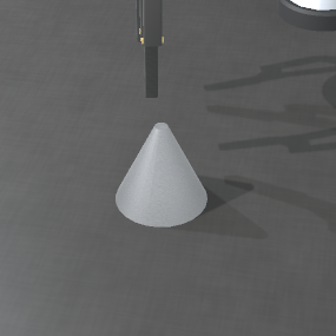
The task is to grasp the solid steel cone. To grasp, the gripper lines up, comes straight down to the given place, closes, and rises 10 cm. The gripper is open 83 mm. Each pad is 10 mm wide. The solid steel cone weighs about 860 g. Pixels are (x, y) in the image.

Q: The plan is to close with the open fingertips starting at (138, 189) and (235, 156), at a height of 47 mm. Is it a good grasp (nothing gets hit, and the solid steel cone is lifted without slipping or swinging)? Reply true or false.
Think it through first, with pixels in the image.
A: Way in: clear.
Between the pads: nothing. They close 16 mm to the side of it.
Answer: false
